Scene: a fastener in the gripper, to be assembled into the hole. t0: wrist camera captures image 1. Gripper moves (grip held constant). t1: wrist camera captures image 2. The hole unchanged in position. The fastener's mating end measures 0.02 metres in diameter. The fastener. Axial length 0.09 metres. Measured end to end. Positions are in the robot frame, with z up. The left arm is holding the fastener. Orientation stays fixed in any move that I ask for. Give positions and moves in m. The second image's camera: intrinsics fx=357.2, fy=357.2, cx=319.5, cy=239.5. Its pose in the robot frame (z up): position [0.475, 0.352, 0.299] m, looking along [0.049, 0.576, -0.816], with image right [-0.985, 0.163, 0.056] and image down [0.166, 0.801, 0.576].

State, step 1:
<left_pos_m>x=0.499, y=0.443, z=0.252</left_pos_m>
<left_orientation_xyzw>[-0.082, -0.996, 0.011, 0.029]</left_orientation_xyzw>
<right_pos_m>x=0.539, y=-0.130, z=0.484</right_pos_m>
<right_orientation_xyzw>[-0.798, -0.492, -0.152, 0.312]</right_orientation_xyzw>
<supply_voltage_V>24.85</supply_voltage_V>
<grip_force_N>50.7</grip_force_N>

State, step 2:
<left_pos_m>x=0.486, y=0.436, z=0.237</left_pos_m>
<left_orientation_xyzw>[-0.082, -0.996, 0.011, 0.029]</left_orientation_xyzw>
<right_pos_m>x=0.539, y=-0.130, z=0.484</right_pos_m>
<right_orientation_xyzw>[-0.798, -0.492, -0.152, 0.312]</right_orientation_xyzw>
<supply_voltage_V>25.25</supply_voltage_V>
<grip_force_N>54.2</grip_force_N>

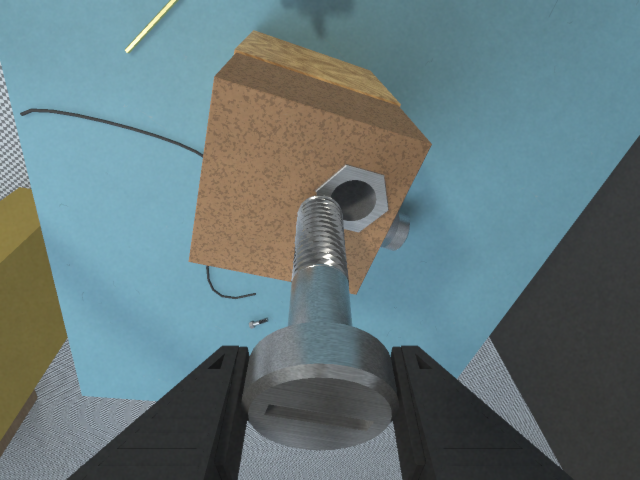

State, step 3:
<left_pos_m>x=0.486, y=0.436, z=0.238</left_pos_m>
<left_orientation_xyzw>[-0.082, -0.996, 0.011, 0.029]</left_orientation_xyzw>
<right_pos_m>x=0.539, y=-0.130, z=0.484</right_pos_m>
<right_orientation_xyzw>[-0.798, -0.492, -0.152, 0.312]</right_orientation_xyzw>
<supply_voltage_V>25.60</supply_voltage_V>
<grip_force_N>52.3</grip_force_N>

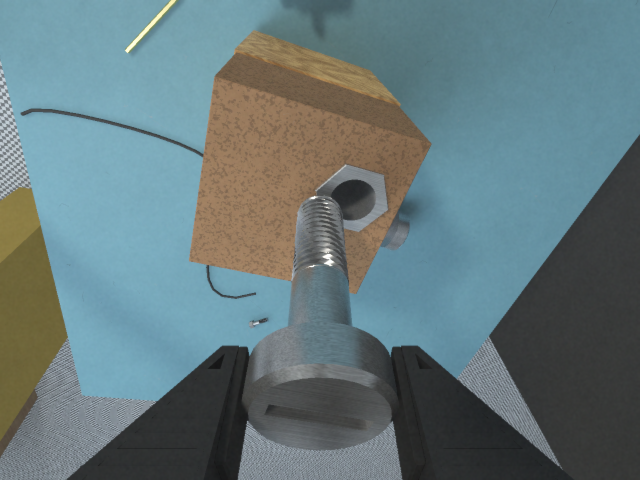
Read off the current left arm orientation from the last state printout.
[-0.082, -0.996, 0.011, 0.029]
